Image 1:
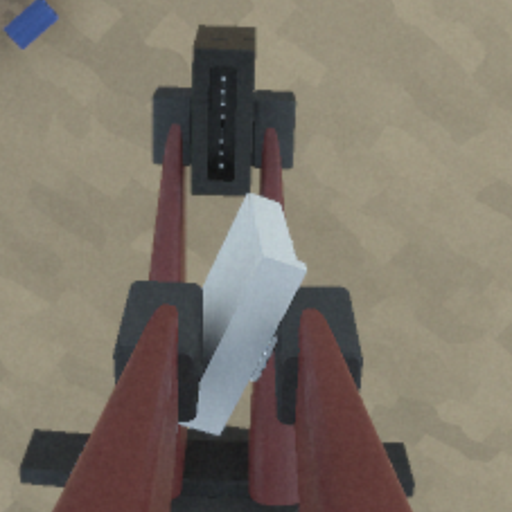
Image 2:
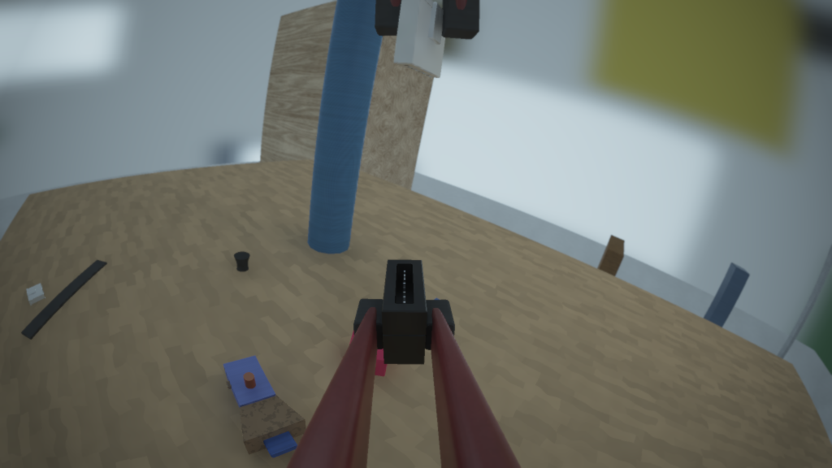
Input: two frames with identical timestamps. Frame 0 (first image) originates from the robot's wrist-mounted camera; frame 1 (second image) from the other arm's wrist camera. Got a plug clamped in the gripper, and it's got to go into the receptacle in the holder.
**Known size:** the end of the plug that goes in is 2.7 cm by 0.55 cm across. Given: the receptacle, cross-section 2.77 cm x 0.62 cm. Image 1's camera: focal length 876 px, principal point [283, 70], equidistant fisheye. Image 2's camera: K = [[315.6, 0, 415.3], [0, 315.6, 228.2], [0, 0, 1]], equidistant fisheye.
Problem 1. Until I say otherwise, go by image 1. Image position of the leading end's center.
[228, 271]

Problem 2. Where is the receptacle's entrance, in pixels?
[222, 125]

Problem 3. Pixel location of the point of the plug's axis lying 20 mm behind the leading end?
[239, 345]

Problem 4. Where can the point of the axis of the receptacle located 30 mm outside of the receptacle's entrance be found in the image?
[216, 176]

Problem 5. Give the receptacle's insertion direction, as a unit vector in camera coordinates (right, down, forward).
[-0.03, -0.27, 0.96]

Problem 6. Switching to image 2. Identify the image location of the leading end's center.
[419, 71]

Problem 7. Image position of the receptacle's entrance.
[404, 281]

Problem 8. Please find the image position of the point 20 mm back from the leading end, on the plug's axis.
[427, 10]

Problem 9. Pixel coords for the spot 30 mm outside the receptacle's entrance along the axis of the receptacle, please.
[405, 199]

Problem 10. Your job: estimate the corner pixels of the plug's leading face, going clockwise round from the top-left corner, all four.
[392, 63], [411, 64], [440, 78], [425, 77]

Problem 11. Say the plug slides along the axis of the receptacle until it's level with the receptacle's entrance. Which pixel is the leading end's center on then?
[414, 280]

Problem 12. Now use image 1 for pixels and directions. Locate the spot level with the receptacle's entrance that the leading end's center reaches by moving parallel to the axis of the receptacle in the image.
[237, 121]

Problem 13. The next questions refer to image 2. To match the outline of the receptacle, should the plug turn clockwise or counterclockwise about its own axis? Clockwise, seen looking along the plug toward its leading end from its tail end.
counterclockwise

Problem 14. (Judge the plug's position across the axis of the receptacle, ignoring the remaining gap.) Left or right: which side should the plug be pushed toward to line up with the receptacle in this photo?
left

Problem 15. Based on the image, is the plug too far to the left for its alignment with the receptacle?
No

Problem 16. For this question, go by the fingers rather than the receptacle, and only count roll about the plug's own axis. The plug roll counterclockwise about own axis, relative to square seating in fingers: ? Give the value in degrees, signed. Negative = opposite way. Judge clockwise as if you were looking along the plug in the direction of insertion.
-22

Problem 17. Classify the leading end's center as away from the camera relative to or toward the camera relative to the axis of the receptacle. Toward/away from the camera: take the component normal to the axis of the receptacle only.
away

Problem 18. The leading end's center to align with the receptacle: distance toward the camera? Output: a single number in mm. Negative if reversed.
1.2

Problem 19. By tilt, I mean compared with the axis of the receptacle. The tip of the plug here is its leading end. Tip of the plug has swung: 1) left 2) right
1

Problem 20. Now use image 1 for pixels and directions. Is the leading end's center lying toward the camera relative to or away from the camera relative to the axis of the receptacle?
toward
